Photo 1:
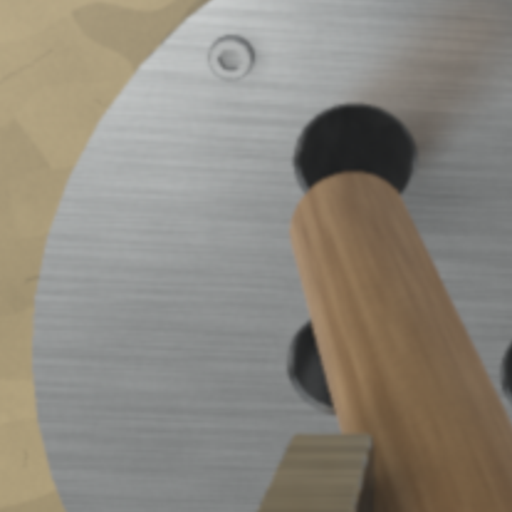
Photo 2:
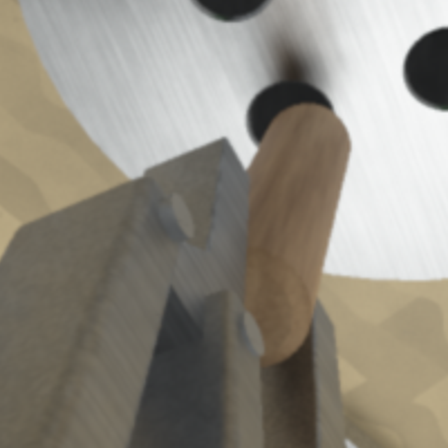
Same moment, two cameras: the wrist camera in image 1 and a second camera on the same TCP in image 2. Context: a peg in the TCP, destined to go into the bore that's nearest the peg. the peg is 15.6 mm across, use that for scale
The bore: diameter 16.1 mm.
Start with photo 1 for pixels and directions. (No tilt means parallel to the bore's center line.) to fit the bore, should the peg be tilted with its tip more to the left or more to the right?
right
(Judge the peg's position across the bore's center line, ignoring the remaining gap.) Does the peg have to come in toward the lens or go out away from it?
in
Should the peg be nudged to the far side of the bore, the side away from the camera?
No
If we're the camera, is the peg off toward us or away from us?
away from us
